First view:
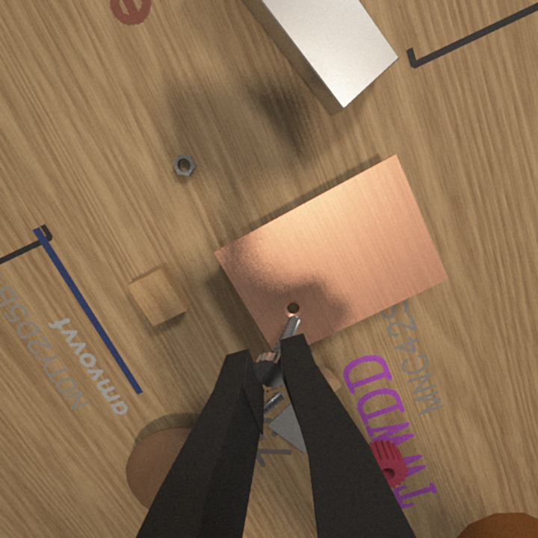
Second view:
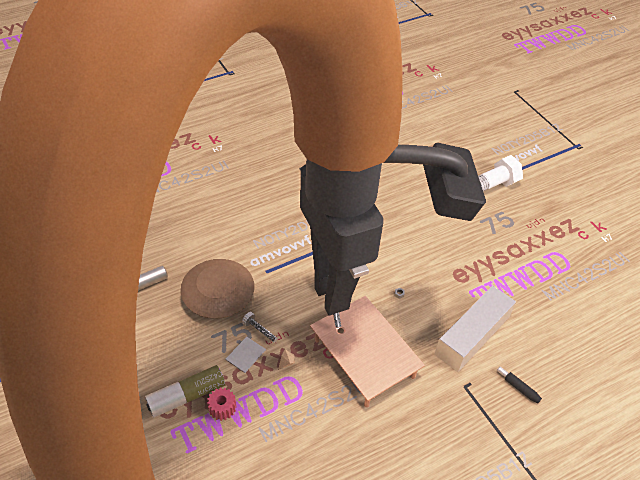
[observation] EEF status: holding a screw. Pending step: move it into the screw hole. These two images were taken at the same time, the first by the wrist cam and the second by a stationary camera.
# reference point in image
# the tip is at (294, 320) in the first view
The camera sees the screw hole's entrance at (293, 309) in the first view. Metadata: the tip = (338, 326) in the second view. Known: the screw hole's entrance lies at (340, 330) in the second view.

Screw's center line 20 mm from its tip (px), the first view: (283, 344)
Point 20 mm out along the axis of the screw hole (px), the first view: (296, 326)
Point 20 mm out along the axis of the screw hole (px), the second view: (341, 318)
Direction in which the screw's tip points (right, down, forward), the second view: [0.15, 0.83, 0.53]
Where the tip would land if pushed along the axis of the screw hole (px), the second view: (337, 330)
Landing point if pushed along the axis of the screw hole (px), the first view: (293, 313)

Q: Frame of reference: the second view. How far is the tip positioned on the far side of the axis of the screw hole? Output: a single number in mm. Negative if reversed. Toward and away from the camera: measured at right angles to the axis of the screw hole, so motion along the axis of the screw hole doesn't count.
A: -0.7

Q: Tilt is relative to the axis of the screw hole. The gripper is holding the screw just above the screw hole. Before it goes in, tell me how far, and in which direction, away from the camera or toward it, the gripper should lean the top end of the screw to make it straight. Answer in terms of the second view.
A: 16 degrees, toward the camera

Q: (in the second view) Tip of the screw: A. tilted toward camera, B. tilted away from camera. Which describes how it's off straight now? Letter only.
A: A

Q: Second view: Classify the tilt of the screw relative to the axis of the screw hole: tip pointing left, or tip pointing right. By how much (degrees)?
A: Right, 13°

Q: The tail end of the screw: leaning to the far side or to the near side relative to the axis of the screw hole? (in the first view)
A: Far side

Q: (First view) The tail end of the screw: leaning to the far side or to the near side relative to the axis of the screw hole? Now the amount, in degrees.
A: Far side, 7°
